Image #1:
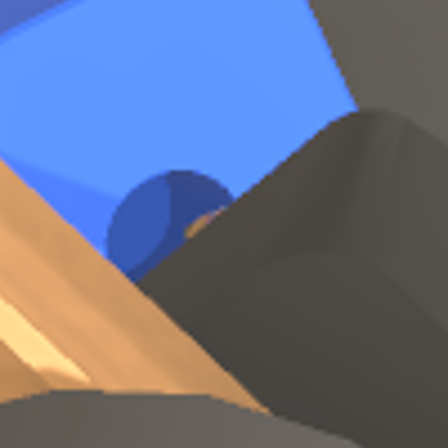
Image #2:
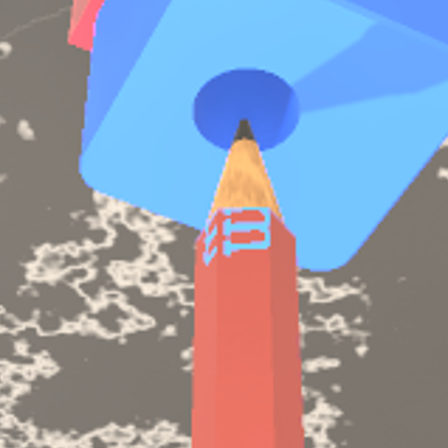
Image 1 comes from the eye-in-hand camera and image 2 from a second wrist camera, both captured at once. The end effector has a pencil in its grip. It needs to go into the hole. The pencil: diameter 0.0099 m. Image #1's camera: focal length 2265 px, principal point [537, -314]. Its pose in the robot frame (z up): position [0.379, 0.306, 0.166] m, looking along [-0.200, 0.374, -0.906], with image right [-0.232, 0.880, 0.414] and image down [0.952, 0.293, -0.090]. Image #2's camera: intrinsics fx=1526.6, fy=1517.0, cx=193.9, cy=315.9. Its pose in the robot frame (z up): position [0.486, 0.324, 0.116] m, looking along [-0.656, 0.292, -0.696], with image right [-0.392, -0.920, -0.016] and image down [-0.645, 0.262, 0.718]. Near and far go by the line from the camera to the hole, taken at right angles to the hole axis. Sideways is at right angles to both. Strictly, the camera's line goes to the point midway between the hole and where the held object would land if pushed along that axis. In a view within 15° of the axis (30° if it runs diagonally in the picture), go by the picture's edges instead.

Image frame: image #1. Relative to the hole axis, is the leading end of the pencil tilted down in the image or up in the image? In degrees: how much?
Down, 3 degrees
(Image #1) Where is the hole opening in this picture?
[176, 243]
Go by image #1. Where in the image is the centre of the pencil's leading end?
[189, 231]
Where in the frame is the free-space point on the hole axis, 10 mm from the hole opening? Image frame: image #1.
[212, 261]
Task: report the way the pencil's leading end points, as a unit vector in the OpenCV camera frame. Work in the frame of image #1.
[-0.44, 0.13, 0.89]
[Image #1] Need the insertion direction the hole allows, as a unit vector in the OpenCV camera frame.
[-0.41, 0.09, 0.91]
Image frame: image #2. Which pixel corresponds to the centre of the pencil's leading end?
[244, 122]
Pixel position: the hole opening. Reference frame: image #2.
[246, 111]
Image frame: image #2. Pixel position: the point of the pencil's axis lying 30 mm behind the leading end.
[246, 334]
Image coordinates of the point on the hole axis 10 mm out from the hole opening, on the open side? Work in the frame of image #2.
[247, 173]
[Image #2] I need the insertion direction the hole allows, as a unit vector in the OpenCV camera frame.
[0.02, -0.72, 0.70]
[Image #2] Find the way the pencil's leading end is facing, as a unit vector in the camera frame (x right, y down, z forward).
[0.01, -0.75, 0.66]
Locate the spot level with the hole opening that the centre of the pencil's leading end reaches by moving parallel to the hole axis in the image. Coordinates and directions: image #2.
[244, 121]
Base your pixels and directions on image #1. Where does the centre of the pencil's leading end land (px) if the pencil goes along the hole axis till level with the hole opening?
[188, 231]
